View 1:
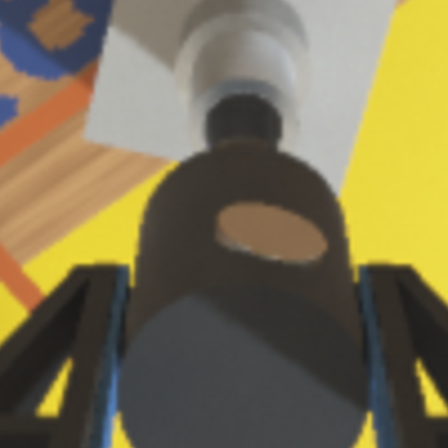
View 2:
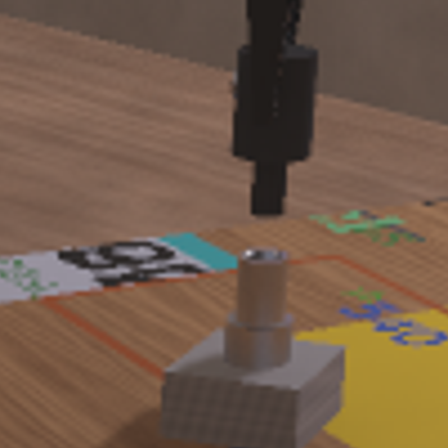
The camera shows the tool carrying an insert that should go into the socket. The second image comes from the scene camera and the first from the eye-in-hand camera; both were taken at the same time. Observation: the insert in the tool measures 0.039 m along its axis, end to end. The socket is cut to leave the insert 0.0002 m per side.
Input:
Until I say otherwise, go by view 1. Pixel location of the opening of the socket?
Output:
(243, 130)

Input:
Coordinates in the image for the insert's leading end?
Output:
(243, 171)

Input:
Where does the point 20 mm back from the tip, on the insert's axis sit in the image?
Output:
(243, 269)

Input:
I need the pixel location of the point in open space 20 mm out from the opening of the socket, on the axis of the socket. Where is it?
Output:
(243, 215)

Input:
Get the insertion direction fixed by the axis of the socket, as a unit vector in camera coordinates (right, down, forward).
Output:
[0.00, -0.30, 0.95]

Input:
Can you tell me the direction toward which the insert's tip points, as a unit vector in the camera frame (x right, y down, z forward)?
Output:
[0.00, -0.30, 0.95]

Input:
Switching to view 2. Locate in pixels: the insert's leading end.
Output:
(267, 213)

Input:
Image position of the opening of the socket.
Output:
(264, 255)

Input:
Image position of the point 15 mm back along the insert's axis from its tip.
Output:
(271, 151)

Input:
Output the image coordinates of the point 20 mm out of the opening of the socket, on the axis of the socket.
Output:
(270, 173)

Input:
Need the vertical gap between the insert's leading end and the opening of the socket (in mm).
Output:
10.3 mm

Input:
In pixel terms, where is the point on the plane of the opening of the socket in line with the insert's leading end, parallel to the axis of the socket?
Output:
(264, 255)

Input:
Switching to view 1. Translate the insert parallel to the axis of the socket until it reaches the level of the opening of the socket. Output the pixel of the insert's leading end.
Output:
(243, 130)

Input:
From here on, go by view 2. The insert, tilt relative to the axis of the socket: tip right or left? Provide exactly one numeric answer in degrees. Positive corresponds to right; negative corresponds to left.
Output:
0

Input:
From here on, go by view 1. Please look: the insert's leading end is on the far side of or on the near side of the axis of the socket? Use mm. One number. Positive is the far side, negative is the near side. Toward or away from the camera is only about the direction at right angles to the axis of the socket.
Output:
0.0
